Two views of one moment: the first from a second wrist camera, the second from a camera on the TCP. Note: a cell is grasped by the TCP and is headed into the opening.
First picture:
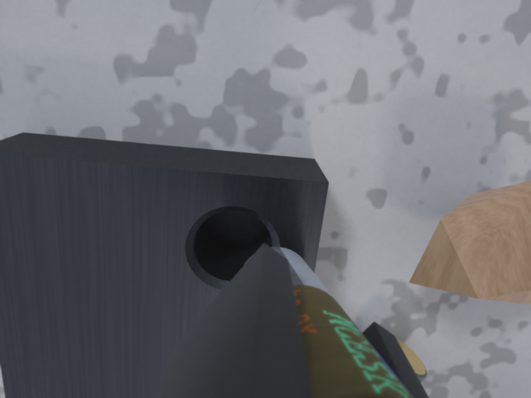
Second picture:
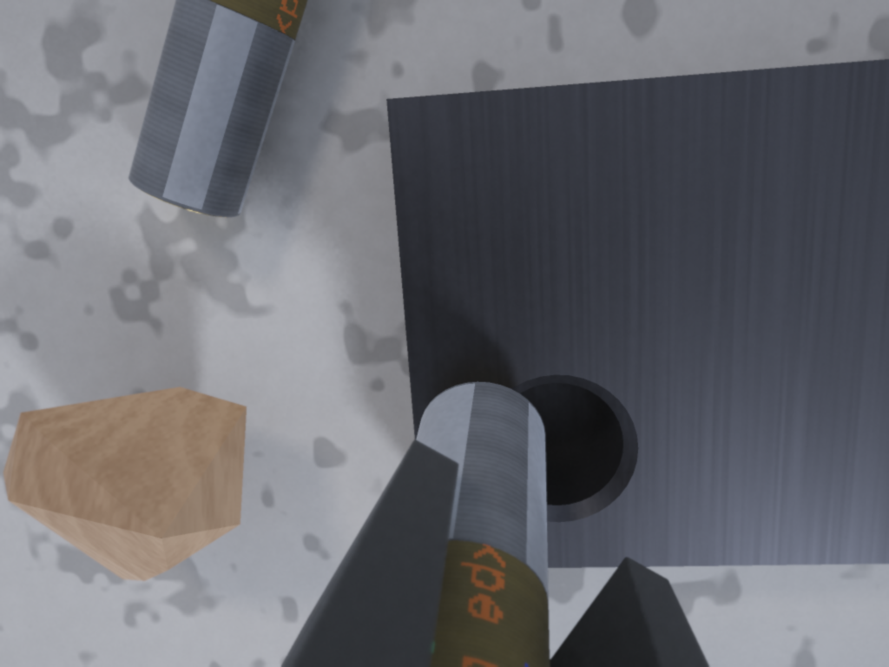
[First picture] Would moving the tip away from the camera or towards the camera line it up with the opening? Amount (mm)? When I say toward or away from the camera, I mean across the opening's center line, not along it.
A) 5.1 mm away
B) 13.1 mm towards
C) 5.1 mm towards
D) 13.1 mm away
C

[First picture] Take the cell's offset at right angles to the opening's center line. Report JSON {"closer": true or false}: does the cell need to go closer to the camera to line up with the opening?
{"closer": true}

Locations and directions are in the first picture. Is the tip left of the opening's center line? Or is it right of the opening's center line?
right

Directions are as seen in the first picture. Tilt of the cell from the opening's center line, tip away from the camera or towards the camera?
away

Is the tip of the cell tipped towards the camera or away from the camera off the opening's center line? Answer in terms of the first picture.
away

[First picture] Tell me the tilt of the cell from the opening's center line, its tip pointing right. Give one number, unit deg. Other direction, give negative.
-4.5

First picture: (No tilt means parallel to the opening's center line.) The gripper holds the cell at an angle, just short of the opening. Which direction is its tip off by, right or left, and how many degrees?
Left, 4.5 degrees
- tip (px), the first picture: (274, 281)
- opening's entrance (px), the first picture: (232, 250)
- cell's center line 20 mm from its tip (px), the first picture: (292, 323)
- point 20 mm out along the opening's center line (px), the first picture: (227, 309)
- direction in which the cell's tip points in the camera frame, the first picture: [-0.11, -0.11, 0.99]
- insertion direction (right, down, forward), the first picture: [-0.03, -0.34, 0.94]
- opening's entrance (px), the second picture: (557, 450)
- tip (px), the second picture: (482, 432)
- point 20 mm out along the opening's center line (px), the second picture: (574, 539)
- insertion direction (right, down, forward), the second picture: [0.08, -0.24, 0.97]
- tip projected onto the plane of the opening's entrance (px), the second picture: (482, 420)
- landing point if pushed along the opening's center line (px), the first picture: (273, 271)

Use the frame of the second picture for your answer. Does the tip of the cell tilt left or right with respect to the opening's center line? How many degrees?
3.4° right
